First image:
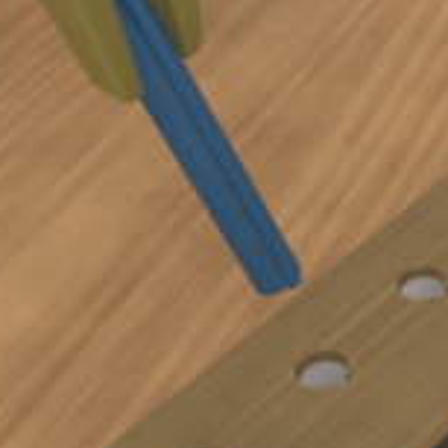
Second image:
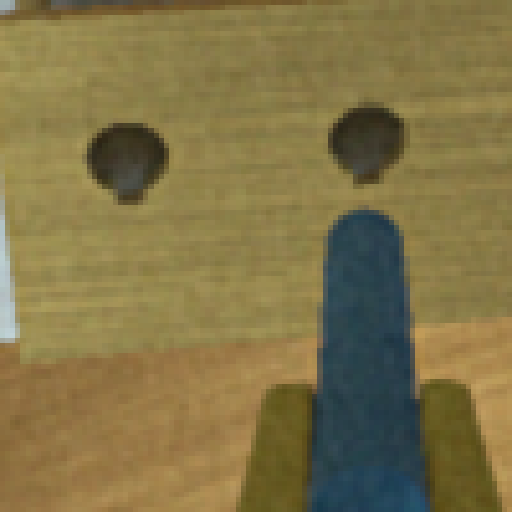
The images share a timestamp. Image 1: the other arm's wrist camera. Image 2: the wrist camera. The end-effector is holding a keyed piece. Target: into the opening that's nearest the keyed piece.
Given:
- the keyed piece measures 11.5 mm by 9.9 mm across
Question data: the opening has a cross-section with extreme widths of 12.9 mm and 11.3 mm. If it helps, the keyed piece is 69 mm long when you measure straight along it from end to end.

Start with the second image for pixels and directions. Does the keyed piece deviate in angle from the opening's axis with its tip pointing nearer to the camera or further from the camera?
Further
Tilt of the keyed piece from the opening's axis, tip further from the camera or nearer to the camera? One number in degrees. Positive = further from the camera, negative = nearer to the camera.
15
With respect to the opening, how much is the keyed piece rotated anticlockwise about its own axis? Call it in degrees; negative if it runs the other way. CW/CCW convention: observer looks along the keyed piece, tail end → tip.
-1
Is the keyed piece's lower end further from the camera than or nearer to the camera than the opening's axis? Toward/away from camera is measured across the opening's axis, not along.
Nearer
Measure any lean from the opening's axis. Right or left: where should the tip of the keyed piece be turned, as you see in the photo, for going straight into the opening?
left
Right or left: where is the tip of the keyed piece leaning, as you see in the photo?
right
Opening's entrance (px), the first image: [321, 368]
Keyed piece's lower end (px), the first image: [278, 278]
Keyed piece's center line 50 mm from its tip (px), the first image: [154, 68]
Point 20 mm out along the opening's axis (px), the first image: [306, 301]
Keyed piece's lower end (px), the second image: [364, 246]
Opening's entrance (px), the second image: [367, 140]
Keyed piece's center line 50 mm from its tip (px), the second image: [367, 421]
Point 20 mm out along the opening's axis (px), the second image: [389, 213]
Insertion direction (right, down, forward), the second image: [-0.16, -0.43, 0.89]
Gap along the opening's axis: 0.0293 m
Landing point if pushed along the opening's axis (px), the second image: [335, 135]
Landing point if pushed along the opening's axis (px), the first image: [303, 379]
